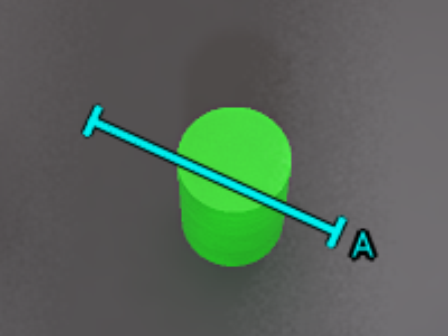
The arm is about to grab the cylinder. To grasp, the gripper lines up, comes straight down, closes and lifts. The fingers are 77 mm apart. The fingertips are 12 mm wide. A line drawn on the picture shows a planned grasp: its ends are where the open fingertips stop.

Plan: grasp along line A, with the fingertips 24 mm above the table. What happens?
It's held firmly, and lifts cleanly.
